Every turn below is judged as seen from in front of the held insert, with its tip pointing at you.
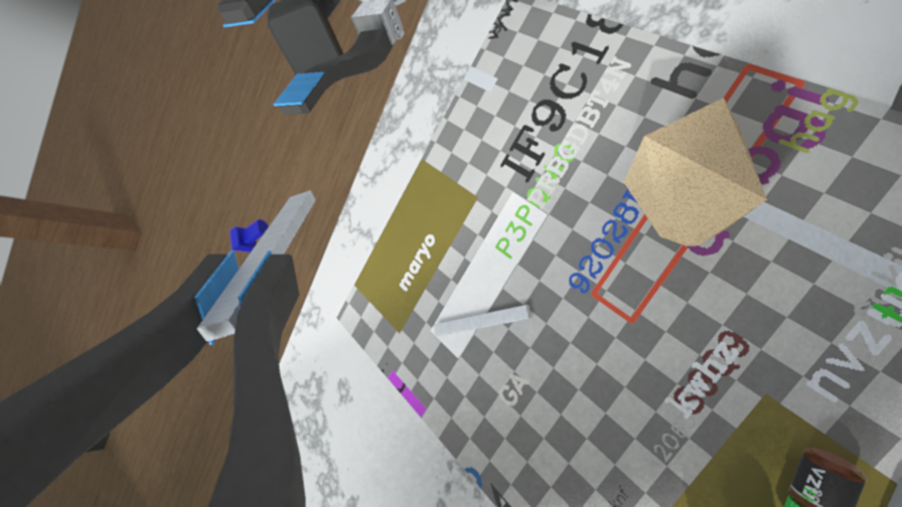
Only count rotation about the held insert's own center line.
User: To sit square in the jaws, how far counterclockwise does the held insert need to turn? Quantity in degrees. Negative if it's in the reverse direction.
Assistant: 19
